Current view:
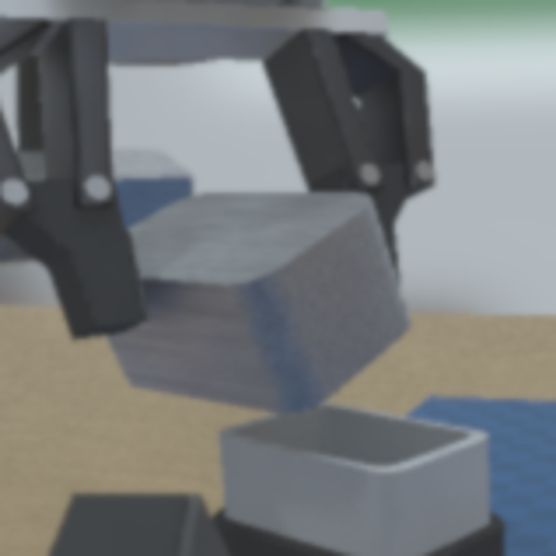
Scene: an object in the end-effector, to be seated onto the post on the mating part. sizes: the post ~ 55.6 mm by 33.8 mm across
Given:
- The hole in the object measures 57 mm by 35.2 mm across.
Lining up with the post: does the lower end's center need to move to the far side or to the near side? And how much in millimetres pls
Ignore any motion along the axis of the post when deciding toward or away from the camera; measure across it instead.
Hard to tell from this view: somewhere between 11 mm to the near side and 2 mm to the far side. A closer look or another angle would help.
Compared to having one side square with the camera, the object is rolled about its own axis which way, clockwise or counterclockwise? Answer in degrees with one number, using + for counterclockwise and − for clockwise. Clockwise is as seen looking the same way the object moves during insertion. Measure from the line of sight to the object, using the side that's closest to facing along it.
36
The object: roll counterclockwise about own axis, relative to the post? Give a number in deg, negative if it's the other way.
1
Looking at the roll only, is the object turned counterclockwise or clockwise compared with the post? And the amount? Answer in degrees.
1° counterclockwise
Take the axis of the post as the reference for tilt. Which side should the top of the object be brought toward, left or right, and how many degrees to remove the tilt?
Right, 16°
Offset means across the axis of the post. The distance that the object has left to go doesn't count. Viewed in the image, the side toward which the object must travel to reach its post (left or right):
Right
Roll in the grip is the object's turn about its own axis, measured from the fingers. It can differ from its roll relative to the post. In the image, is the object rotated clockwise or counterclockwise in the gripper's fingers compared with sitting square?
counterclockwise
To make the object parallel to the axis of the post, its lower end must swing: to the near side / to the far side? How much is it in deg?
15° to the near side
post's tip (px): (351, 433)
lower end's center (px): (266, 351)
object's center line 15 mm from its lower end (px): (242, 292)
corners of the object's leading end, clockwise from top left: (113, 384), (237, 299), (426, 317), (305, 420)
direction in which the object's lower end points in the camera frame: [0.24, 0.84, 0.49]
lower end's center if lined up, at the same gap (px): (346, 353)
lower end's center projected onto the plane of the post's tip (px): (272, 430)
